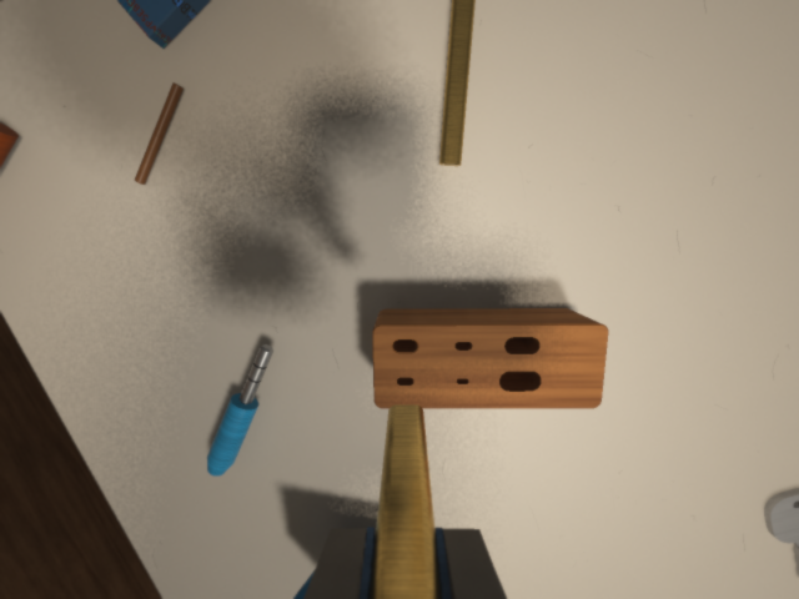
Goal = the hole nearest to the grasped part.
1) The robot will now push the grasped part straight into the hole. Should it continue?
No. Shift the grasped part 3.2 mm to the near side. Then push it straight in.
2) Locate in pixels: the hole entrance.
(405, 346)
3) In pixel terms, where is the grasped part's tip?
(405, 412)
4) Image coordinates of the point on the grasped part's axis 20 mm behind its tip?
(405, 457)
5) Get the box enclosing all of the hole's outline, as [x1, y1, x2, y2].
[392, 340, 417, 352]
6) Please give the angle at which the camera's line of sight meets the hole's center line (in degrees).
18
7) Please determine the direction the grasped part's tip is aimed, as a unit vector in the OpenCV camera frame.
[0.02, -0.17, 0.99]
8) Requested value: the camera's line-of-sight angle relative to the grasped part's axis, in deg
27
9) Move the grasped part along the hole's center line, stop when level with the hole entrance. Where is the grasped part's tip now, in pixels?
(405, 354)
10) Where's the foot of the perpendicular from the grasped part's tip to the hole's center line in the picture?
(405, 401)
